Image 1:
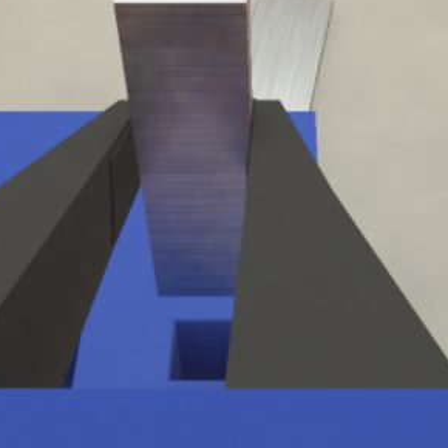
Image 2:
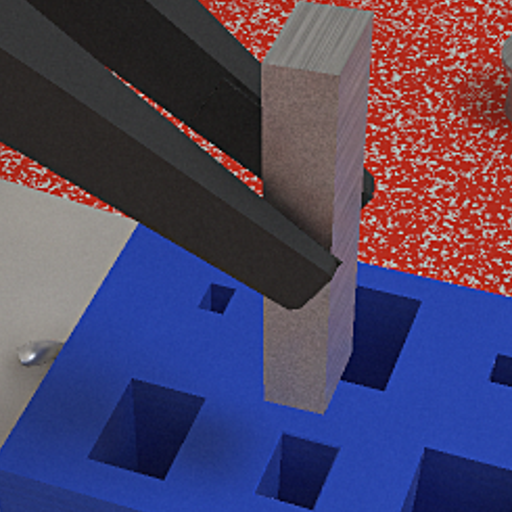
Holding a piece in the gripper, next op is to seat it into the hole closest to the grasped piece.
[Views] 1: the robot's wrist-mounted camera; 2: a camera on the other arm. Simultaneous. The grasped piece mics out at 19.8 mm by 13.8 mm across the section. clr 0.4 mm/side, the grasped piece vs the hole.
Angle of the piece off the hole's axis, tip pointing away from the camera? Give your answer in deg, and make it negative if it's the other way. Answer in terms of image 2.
-1

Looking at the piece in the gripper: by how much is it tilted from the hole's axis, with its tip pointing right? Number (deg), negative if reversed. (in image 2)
2

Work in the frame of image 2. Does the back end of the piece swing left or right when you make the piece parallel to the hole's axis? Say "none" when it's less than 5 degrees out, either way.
none

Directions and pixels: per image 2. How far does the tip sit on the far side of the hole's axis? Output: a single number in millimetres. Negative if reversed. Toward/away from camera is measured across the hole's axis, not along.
0
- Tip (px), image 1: (208, 267)
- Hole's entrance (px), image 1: (216, 349)
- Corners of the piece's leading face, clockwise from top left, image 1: (163, 239), (255, 239), (254, 296), (157, 296)
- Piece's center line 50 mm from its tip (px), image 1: (194, 109)
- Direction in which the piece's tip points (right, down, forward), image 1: [0.00, 0.75, 0.66]
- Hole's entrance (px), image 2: (297, 469)
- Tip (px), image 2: (308, 376)
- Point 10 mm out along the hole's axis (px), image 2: (299, 441)
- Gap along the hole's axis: 31 mm
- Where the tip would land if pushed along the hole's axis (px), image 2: (300, 468)
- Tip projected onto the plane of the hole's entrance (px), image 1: (214, 347)
